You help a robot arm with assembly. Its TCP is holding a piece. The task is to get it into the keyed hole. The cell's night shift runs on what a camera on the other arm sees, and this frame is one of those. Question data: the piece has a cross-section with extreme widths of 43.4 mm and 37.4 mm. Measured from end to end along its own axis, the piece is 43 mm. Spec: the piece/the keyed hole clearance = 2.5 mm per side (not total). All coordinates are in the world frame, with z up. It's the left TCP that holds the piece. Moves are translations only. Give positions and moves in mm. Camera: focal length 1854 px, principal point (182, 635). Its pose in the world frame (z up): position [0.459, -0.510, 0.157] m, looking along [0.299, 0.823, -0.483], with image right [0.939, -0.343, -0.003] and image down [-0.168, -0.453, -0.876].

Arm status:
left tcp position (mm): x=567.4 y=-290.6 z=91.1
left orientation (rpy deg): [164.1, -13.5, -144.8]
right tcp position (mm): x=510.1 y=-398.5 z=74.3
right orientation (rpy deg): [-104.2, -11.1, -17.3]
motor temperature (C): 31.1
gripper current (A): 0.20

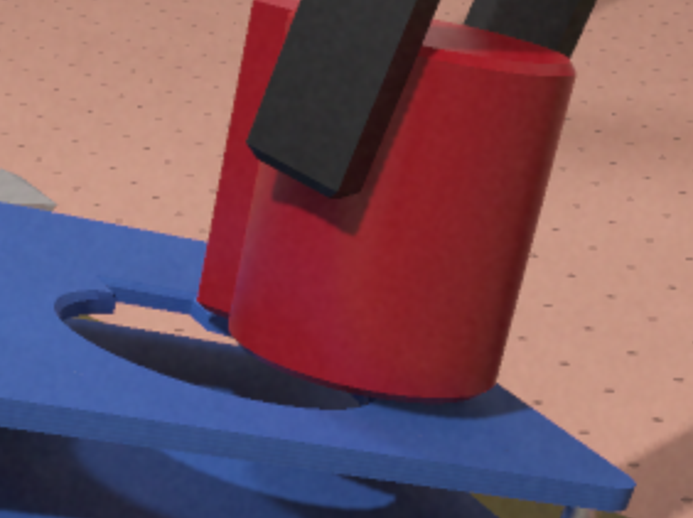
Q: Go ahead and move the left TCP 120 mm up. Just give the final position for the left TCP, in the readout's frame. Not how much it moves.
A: x=567.4 y=-290.6 z=211.1
